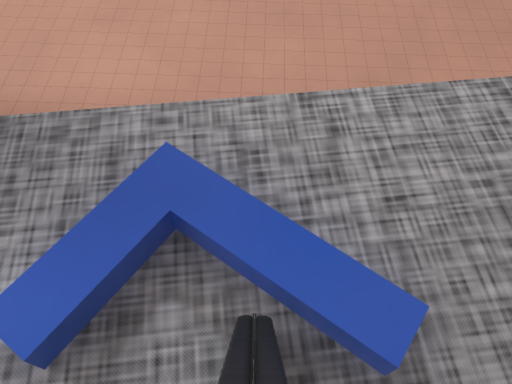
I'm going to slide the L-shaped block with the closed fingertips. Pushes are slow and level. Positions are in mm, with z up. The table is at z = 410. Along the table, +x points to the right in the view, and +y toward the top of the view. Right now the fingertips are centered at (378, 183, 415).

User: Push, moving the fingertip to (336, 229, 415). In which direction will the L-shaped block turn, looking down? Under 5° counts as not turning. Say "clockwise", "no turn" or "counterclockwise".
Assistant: no turn
